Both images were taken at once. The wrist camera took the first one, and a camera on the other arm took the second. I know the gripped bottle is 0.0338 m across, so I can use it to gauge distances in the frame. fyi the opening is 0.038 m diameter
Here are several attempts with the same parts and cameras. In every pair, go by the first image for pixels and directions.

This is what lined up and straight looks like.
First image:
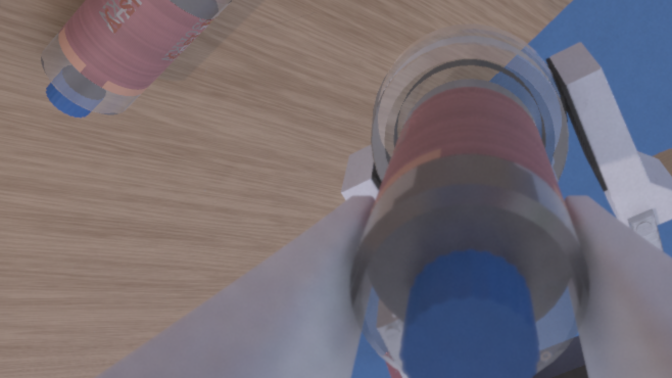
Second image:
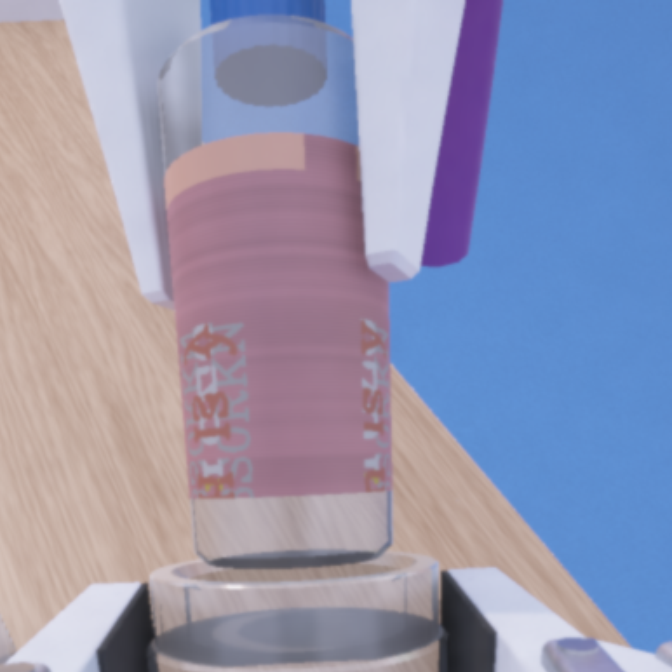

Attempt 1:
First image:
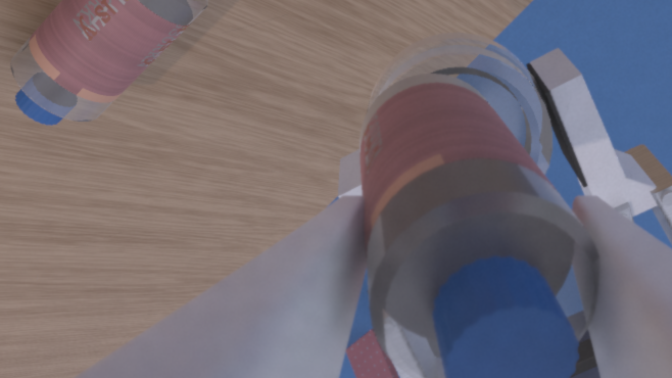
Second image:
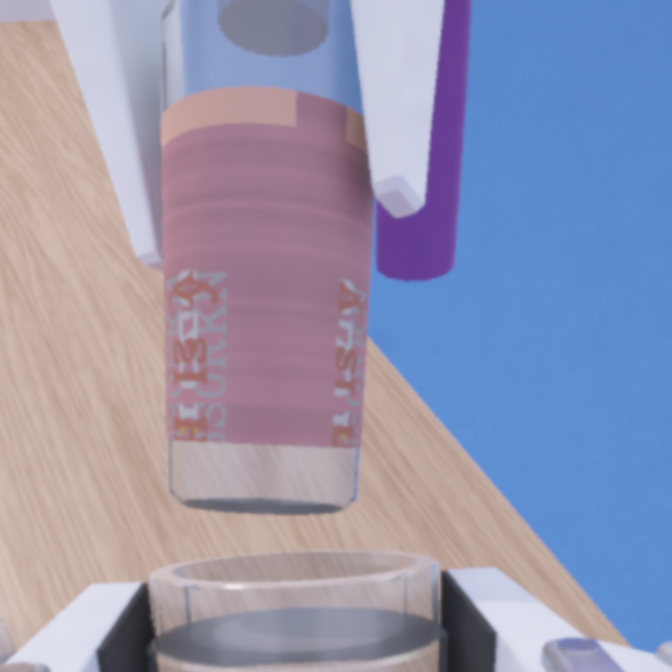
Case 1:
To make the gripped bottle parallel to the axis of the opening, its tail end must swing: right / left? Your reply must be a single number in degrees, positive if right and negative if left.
-6
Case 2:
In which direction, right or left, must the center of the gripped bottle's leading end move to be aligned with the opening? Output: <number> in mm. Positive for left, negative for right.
-8
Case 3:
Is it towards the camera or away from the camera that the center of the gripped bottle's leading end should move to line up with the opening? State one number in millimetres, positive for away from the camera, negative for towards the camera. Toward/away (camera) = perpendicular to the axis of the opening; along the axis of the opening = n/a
6
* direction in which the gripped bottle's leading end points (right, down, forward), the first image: [-0.18, -0.47, 0.86]

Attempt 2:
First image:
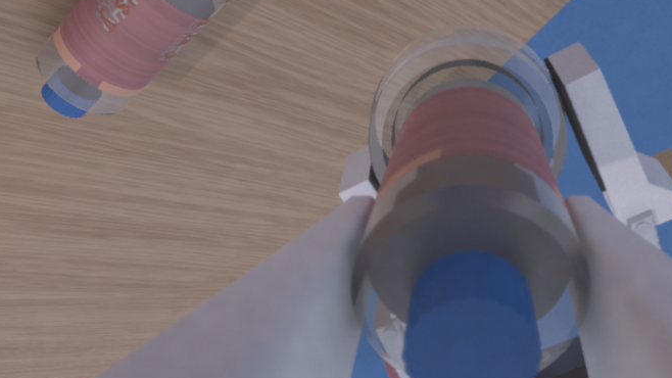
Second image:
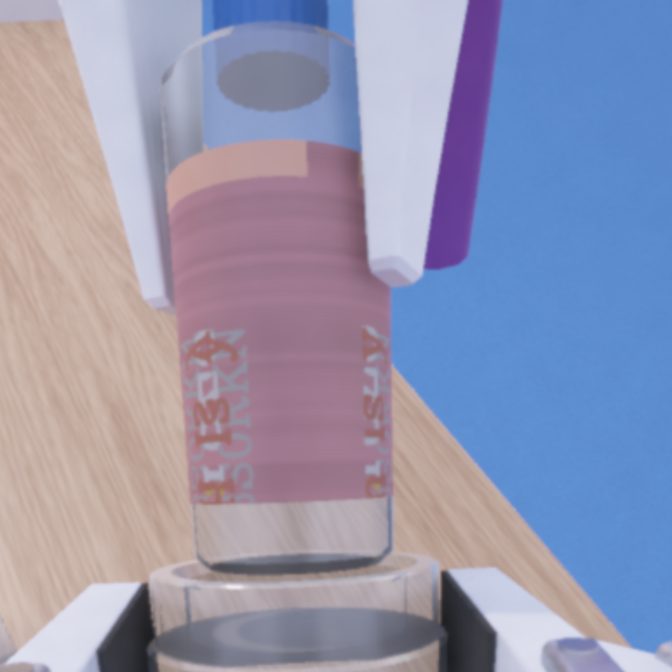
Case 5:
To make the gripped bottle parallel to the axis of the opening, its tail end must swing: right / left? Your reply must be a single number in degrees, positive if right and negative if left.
0
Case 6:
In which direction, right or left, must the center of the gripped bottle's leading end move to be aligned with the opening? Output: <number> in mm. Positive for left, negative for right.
0
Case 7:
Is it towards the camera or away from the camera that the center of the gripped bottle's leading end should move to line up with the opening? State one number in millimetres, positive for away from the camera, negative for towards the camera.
0
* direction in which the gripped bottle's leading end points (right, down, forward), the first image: [-0.01, -0.45, 0.89]

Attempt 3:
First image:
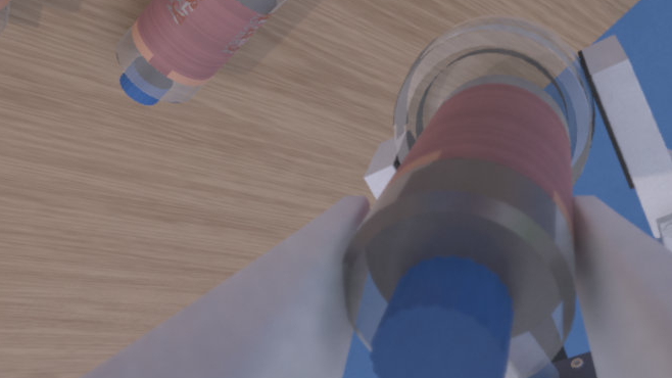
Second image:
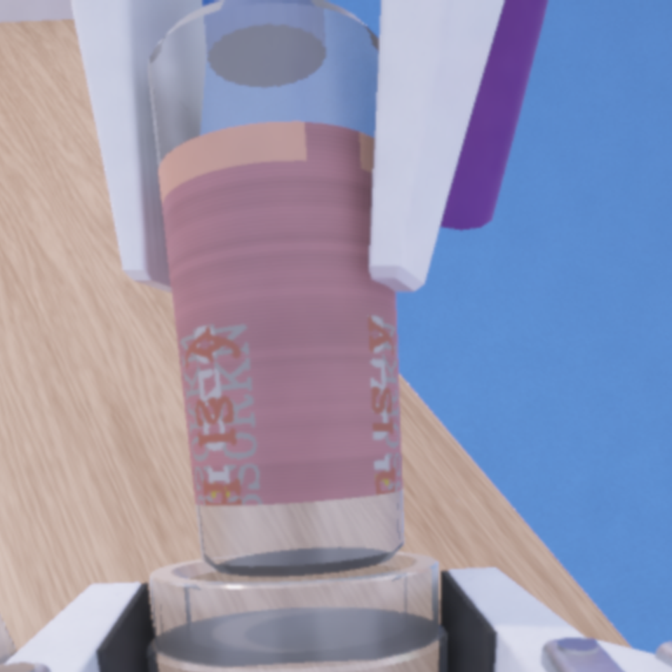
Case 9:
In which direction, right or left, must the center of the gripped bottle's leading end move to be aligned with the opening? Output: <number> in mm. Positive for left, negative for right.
3
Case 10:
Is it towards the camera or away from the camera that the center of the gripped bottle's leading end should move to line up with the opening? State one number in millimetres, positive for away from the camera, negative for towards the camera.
-1
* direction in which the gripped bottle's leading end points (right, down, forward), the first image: [0.13, -0.47, 0.87]

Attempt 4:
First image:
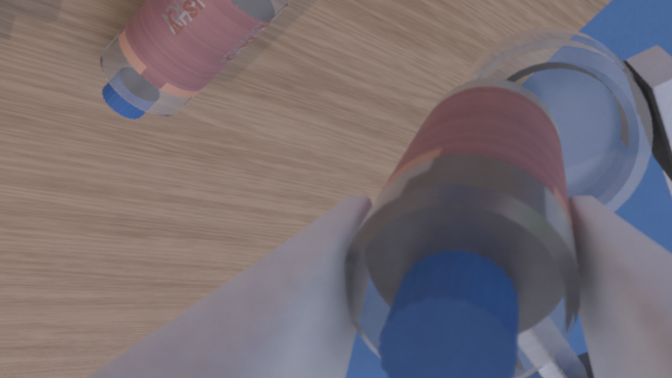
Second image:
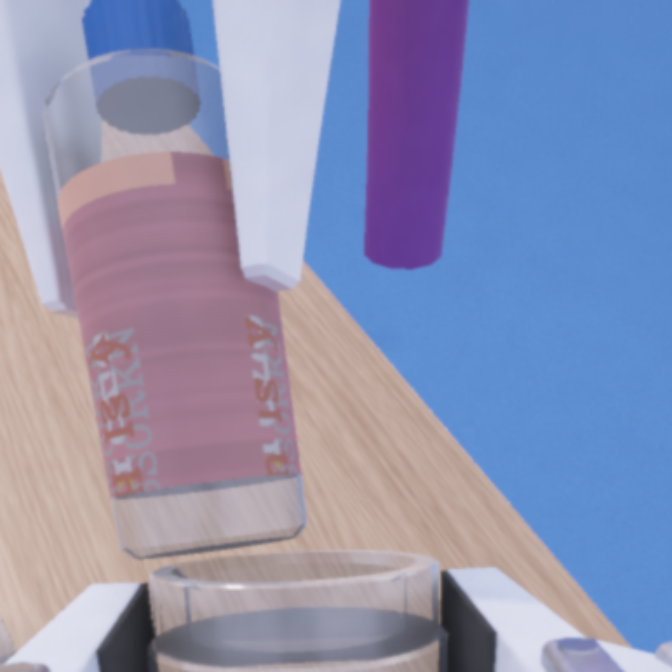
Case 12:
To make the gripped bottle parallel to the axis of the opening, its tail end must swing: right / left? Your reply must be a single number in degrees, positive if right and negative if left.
5
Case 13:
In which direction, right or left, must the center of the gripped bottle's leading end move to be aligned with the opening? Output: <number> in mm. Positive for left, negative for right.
-15
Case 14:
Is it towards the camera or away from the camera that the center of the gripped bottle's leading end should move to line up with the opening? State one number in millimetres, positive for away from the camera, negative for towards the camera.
6
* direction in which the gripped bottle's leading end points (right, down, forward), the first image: [0.09, -0.45, 0.89]

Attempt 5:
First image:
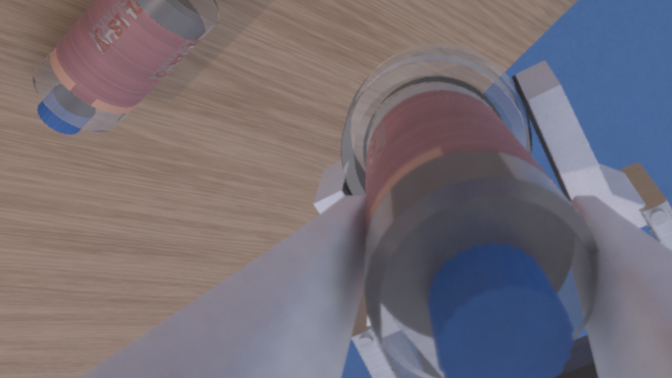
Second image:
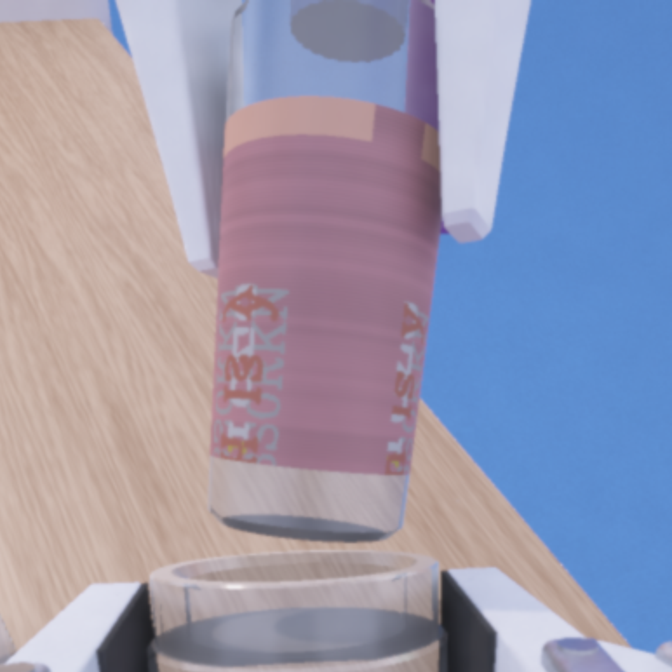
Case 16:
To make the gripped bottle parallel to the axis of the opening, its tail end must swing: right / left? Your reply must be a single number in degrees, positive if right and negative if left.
-9
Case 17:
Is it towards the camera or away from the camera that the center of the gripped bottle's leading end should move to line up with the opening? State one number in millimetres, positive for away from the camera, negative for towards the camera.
4
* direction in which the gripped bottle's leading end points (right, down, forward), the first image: [-0.15, -0.42, 0.89]
